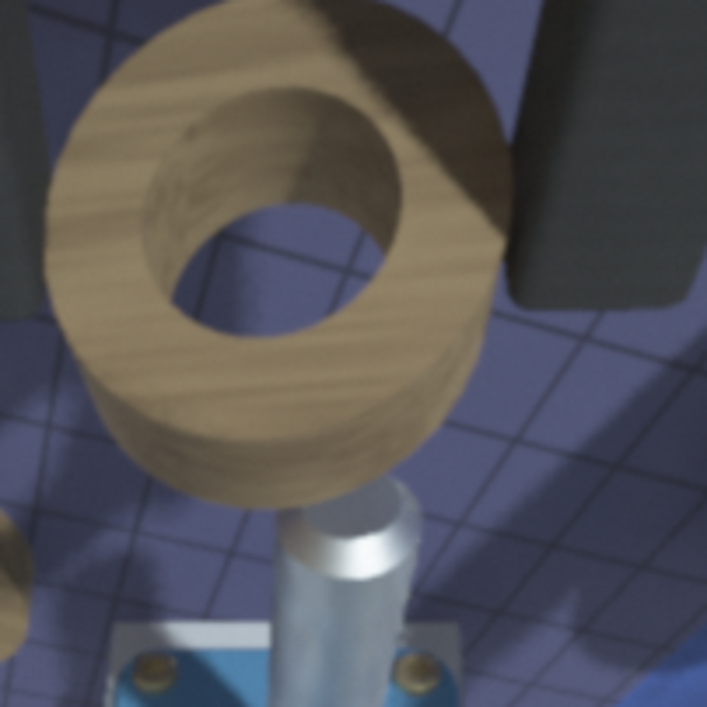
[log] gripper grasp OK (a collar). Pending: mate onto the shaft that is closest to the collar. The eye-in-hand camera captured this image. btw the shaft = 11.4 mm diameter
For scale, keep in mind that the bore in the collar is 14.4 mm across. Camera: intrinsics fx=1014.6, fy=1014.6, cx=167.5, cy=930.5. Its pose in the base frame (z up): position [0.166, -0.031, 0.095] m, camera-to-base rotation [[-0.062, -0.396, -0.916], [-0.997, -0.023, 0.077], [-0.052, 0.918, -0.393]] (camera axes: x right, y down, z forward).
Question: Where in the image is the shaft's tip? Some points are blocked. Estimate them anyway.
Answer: [350, 501]

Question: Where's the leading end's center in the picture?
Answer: [278, 313]

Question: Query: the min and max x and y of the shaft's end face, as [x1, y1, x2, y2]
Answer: [300, 465, 401, 540]

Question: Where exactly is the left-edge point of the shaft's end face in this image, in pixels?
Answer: [300, 499]

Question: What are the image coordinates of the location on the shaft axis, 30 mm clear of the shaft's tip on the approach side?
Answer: [413, 23]

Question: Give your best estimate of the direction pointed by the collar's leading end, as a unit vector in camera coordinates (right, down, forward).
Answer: [0.17, 0.06, 0.98]

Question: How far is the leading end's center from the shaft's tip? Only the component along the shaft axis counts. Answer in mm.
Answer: 15 mm

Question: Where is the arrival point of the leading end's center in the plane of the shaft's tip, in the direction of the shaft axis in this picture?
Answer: [271, 495]

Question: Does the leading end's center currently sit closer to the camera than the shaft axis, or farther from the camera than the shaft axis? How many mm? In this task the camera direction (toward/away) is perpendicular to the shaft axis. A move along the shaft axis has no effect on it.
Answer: 0 mm

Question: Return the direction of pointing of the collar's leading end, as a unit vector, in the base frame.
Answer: [-0.93, -0.09, -0.34]

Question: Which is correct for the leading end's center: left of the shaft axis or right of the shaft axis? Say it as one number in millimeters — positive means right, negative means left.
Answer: -6

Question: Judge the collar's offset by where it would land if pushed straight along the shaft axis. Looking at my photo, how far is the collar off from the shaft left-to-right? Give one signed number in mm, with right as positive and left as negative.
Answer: -6 mm

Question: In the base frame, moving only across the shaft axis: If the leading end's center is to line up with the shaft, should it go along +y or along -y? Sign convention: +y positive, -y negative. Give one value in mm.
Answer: -6

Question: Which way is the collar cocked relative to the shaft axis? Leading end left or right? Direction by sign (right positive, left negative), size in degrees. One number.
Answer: 4.0

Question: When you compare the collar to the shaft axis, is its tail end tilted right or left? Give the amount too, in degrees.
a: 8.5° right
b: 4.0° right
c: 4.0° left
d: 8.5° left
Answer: c

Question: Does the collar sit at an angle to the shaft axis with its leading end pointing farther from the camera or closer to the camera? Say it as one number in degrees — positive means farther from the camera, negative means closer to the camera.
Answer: 20.5

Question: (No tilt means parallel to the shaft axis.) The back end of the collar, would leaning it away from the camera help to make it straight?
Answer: Yes

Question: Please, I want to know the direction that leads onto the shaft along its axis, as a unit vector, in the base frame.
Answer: [-1.00, 0.00, 0.00]

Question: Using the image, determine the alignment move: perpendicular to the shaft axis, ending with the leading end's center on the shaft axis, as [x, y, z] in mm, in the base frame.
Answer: [0.0, -6.0, 0.7]

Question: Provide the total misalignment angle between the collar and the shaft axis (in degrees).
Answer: 20.9°
